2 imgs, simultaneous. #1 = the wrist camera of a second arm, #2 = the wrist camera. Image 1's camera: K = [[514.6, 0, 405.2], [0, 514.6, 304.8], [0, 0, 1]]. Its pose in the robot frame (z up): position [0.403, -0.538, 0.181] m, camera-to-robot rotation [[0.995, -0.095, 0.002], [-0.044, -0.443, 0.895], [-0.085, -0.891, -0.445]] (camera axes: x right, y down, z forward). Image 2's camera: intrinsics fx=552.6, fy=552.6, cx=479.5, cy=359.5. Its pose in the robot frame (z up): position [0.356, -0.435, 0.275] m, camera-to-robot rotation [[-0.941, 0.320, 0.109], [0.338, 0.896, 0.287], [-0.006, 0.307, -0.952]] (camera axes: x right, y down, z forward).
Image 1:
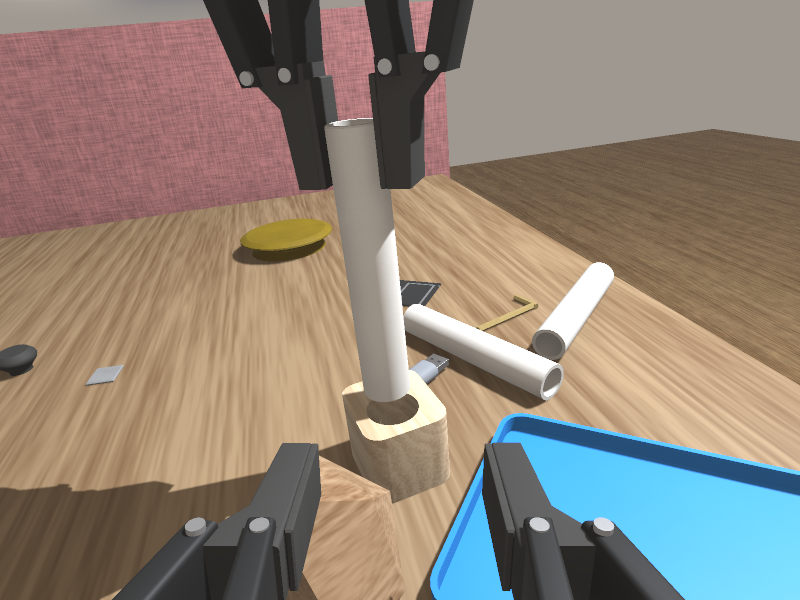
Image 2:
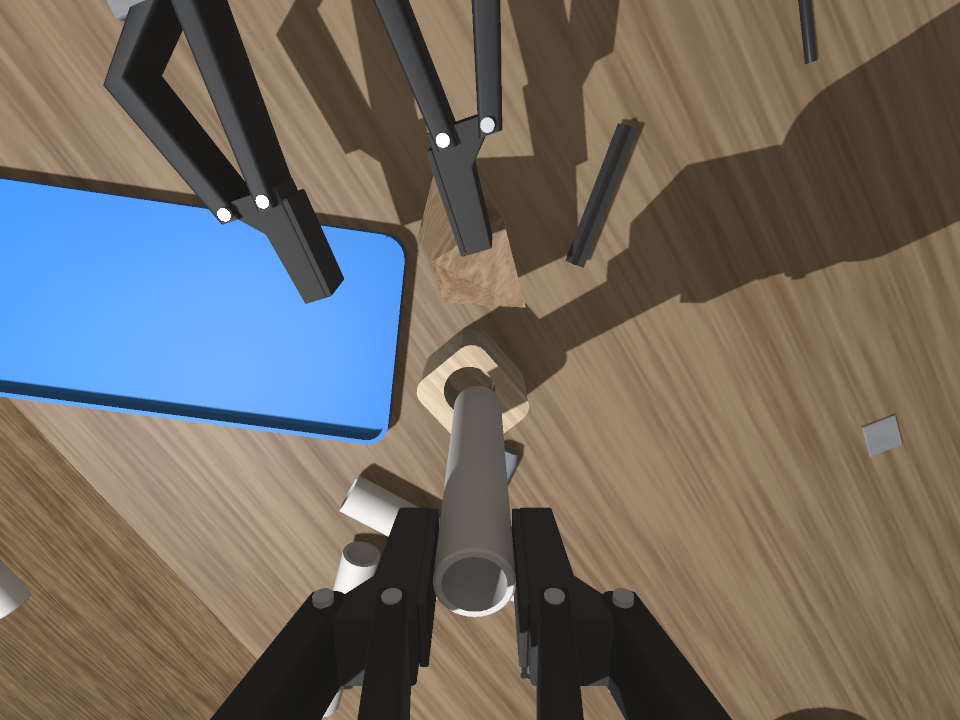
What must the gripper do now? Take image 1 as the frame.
Move the held pipe 0.001 m right and 0.007 m to the near side. Then guide it straight in.
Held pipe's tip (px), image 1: (387, 387)
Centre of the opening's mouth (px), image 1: (392, 407)
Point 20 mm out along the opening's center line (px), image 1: (388, 370)
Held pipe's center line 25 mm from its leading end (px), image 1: (381, 340)
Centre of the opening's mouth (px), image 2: (469, 391)
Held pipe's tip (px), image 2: (477, 407)
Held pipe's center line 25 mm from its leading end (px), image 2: (477, 431)
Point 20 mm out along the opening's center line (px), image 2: (468, 408)
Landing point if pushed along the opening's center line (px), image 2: (477, 402)
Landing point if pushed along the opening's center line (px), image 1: (388, 399)
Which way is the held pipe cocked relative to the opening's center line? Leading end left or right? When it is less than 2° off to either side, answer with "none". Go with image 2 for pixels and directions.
none
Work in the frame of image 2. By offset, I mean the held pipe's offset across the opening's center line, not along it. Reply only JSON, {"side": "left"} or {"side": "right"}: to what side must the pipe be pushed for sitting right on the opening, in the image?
{"side": "left"}
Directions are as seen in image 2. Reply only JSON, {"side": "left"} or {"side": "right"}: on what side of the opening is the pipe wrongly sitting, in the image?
{"side": "right"}
